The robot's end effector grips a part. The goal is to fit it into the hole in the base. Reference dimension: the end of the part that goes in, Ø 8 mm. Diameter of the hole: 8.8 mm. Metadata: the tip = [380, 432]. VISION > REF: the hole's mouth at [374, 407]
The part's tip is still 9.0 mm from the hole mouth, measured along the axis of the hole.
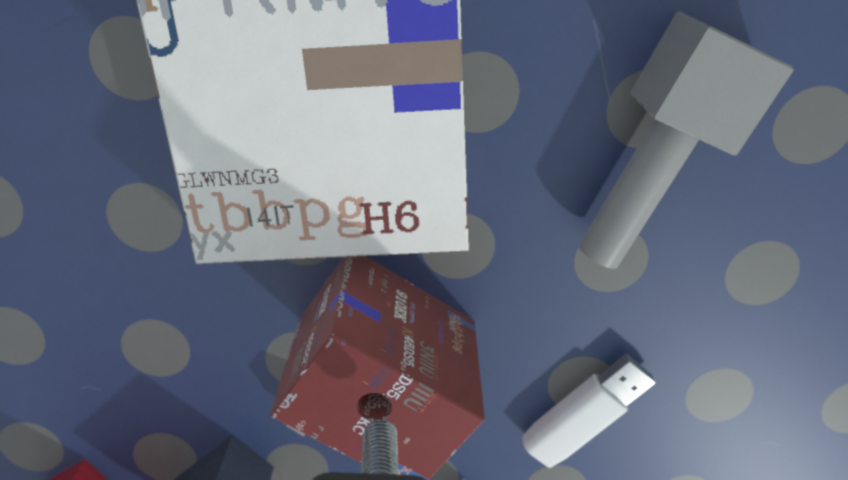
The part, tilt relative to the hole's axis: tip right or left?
left
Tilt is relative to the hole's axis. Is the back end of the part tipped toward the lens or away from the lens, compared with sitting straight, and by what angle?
Toward the lens, 5°
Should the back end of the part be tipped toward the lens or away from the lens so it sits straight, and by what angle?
Away from the lens, 5°
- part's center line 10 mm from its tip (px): [379, 459]
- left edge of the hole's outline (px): [356, 405]
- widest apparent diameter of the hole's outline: 36 px
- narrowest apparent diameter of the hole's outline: 28 px
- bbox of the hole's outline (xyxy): [356, 392, 392, 421]
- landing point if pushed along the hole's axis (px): [382, 407]
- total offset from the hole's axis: 2 mm
